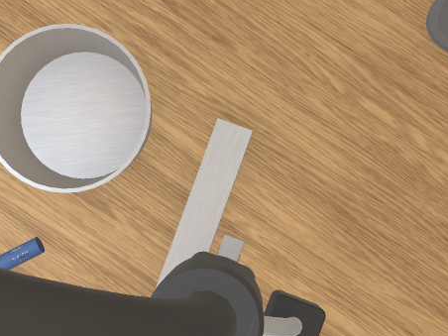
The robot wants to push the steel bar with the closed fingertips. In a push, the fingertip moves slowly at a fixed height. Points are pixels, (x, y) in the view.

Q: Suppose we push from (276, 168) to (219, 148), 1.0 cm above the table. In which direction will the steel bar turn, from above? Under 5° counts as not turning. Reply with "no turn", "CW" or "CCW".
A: CCW
